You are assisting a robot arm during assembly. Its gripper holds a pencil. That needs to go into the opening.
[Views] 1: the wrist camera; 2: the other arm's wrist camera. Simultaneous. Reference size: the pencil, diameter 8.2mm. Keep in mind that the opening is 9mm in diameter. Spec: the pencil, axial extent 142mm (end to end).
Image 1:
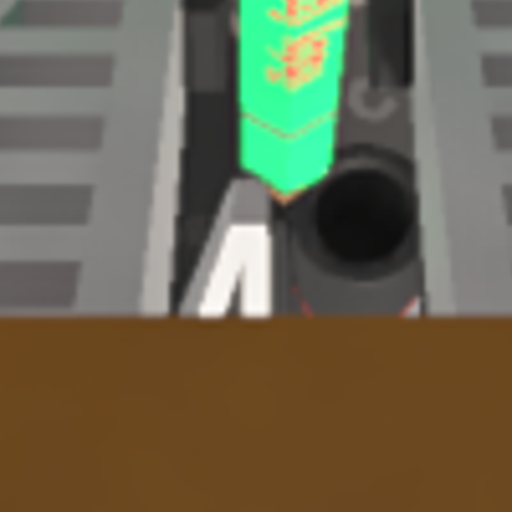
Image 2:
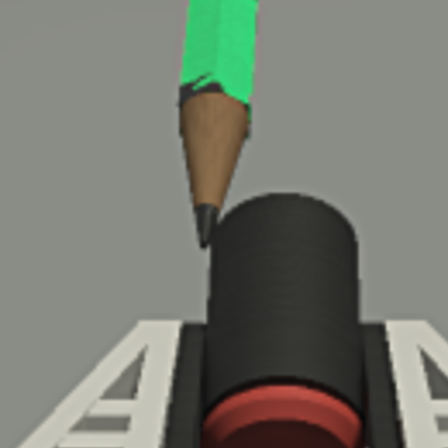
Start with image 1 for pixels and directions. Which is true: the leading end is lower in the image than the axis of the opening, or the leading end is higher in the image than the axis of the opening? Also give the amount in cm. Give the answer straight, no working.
Higher, 0.10 cm

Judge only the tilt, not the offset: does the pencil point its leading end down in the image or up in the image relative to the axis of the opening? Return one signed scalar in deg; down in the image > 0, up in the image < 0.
0.0

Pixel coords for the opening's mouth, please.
(363, 213)

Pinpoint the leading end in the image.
(283, 199)

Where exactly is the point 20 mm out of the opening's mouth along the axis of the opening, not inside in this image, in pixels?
(369, 158)

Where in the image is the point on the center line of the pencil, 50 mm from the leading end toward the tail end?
(290, 34)

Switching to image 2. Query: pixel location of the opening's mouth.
(284, 245)

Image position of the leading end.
(204, 246)

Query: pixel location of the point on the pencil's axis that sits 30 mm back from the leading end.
(220, 49)

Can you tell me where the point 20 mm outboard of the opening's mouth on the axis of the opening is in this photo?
(285, 107)

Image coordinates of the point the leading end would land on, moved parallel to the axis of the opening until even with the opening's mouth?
(203, 252)

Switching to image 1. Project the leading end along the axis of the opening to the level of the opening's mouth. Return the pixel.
(283, 202)

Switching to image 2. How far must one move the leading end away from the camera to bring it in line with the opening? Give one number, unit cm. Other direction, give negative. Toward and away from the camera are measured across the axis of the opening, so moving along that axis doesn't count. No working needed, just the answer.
-0.12
